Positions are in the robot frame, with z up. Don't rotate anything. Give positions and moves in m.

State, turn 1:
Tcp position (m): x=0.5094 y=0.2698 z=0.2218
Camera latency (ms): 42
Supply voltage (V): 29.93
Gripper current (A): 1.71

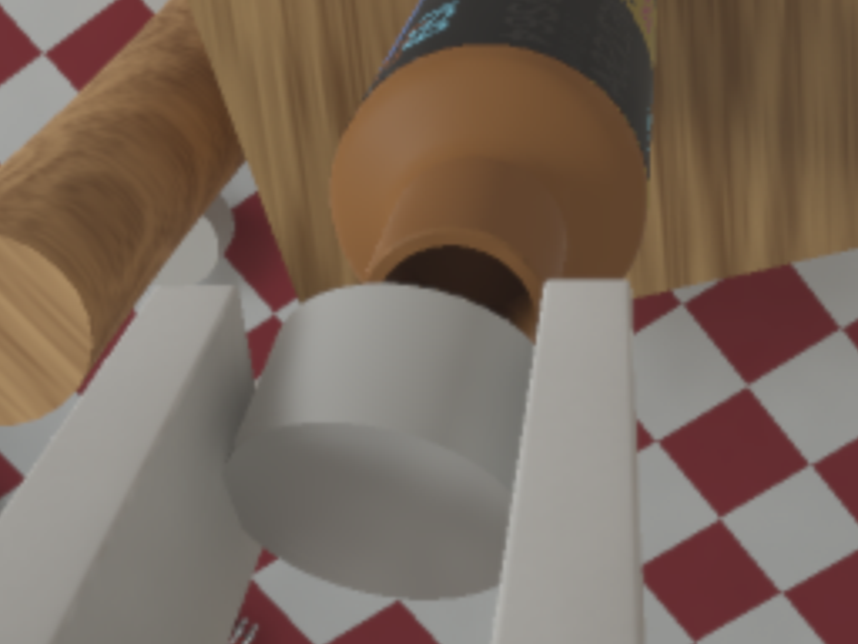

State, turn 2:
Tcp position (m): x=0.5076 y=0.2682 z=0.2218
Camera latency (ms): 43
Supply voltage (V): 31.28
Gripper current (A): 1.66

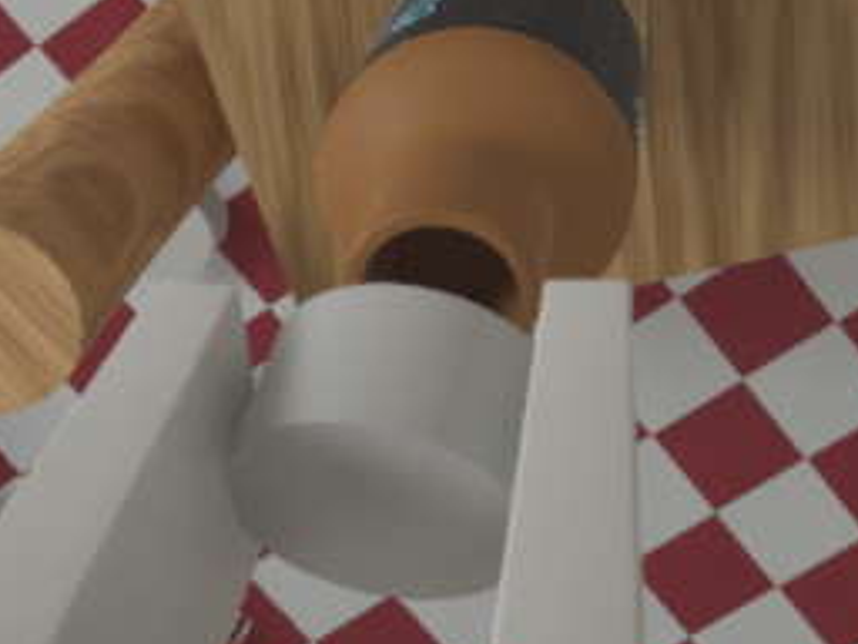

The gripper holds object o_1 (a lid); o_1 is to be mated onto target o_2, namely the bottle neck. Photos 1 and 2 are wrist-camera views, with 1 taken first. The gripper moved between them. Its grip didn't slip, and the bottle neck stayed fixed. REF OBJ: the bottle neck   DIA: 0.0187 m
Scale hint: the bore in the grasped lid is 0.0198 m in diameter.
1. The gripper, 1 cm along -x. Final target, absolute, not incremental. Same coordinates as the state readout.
x=0.4976 y=0.2682 z=0.2218
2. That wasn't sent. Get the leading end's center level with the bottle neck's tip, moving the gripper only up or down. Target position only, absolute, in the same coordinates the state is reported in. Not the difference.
x=0.5076 y=0.2682 z=0.2088
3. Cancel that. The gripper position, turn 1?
x=0.5094 y=0.2698 z=0.2218
